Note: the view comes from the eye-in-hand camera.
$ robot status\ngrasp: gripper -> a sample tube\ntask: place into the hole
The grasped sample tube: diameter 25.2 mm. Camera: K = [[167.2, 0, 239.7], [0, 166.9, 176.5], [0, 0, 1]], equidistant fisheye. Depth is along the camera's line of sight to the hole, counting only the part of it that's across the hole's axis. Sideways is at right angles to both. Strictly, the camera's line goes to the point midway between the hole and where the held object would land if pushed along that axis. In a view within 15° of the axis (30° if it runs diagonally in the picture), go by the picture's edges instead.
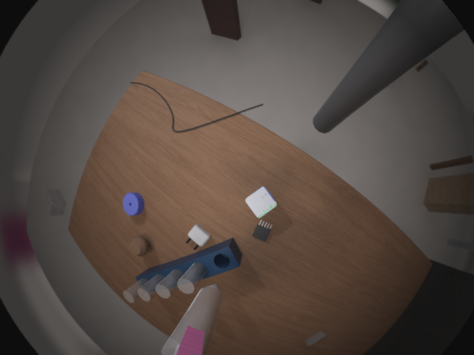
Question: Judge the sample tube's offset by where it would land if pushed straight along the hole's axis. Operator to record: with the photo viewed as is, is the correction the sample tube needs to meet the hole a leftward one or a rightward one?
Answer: Leftward
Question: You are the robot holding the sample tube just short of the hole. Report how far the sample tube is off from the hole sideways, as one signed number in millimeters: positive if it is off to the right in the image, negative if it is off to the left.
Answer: +6.3 mm
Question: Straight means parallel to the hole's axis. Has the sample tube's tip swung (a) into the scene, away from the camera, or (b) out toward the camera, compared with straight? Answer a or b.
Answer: a
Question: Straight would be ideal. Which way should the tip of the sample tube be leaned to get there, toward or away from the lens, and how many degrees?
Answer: Toward the lens, 3°
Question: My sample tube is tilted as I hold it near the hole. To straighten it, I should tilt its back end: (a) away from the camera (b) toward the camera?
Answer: a
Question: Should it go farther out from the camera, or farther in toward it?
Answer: Farther out from the camera, 7.5 mm.
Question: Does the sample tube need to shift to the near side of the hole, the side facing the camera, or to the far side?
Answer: far
